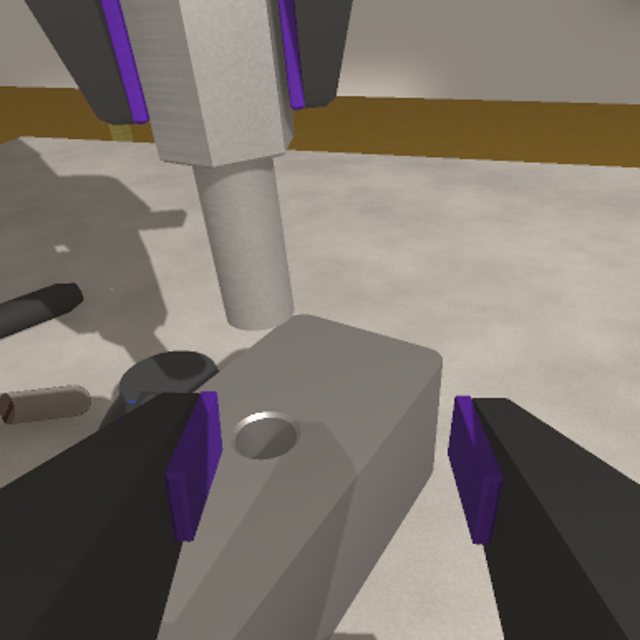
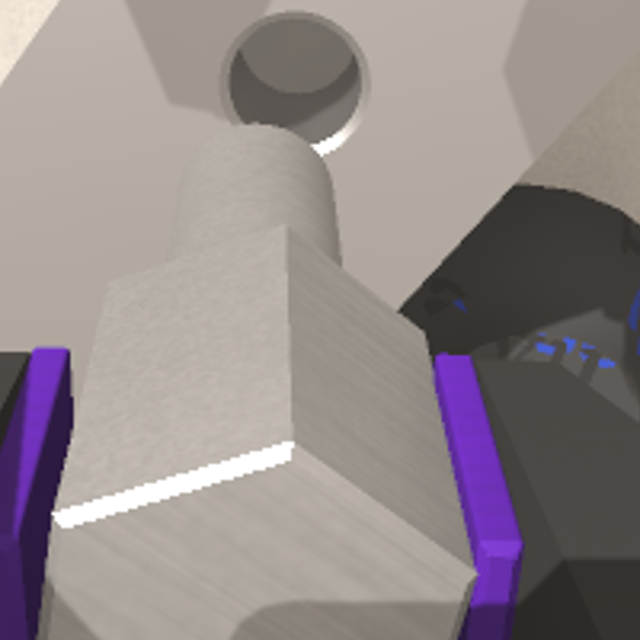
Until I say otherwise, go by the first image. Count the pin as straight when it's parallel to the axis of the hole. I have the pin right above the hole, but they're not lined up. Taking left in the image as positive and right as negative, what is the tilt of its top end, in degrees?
2°

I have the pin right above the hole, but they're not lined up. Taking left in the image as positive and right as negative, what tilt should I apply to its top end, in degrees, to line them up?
-2°

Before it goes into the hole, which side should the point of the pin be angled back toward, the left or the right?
It should be angled back toward the left.

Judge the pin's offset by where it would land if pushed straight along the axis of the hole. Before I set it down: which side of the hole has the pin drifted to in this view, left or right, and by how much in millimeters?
Right, 3 millimeters
